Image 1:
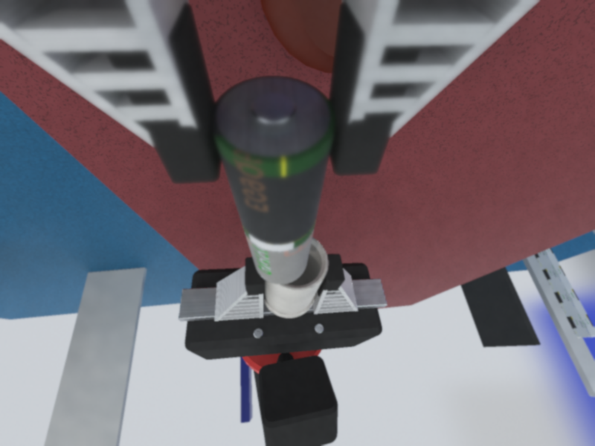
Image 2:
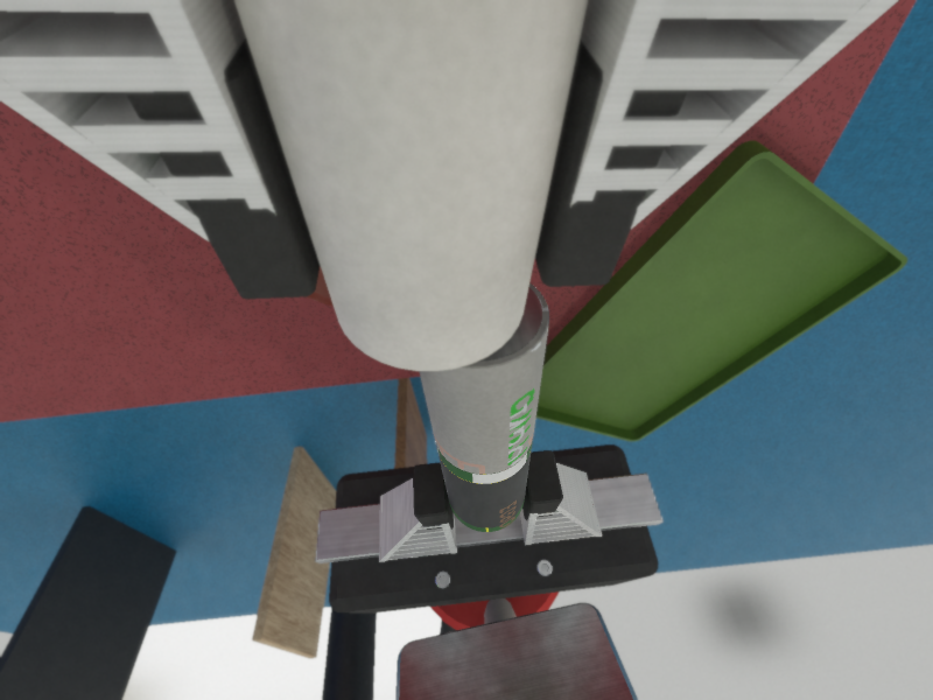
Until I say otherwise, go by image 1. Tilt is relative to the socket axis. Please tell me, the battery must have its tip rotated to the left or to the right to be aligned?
To the left.

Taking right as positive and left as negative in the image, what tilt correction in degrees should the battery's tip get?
-3°

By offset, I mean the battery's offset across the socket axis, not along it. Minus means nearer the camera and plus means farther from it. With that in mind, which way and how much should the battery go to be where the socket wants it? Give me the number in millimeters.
+2.4 mm

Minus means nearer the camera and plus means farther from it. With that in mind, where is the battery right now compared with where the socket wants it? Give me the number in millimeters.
-2.4 mm

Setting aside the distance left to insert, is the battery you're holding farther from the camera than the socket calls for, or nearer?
Nearer

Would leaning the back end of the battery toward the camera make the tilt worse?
Yes

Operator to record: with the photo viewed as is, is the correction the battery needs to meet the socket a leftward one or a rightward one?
Rightward

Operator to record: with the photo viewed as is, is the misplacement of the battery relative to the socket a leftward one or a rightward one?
Leftward
